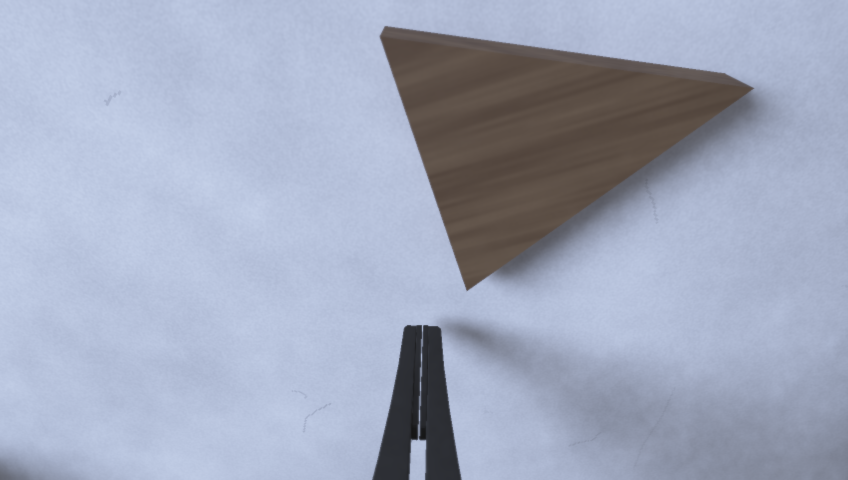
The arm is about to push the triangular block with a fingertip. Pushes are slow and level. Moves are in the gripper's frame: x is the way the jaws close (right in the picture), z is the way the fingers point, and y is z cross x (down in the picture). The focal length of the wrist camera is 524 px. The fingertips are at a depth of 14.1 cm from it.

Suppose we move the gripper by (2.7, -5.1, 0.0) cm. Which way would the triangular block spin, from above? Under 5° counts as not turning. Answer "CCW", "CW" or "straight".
CCW

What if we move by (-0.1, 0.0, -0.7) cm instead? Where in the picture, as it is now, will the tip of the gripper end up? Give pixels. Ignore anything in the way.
(418, 348)

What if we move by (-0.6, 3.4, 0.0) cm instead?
(401, 415)
